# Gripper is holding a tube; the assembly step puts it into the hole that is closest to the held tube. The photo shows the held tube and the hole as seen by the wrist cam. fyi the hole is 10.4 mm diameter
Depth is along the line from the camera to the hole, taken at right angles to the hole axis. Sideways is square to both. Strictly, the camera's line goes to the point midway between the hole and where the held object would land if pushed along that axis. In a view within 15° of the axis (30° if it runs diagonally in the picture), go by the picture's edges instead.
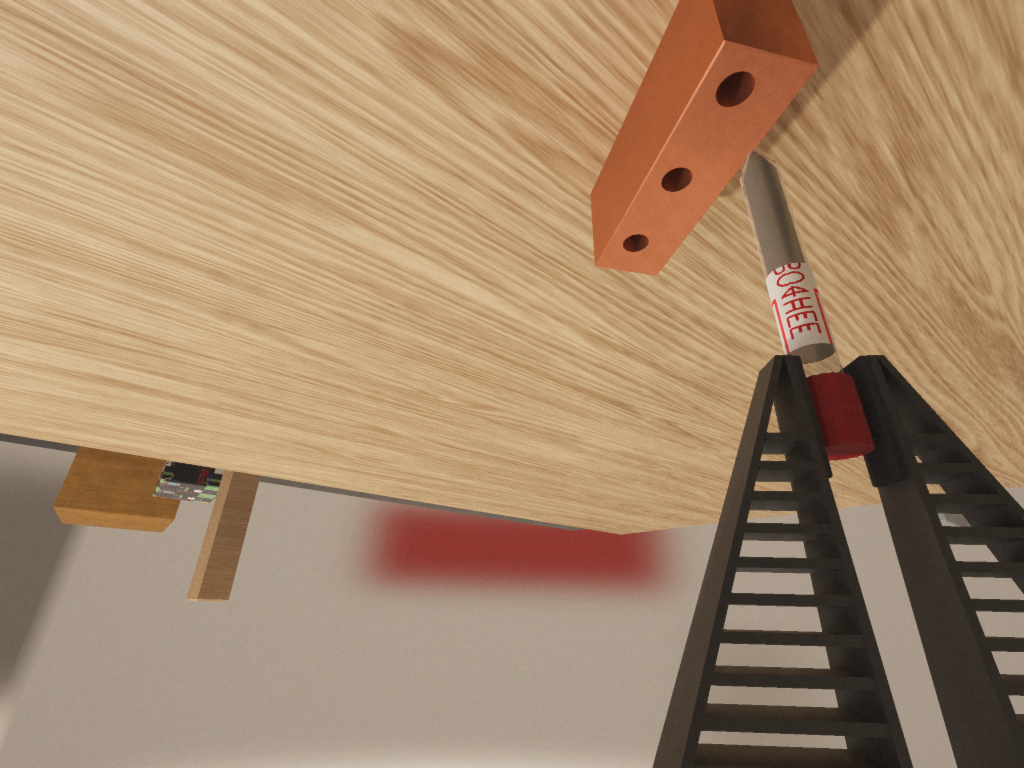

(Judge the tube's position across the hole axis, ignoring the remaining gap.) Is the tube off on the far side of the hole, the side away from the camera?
Yes

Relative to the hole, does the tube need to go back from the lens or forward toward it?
Forward toward the lens, 1 mm.
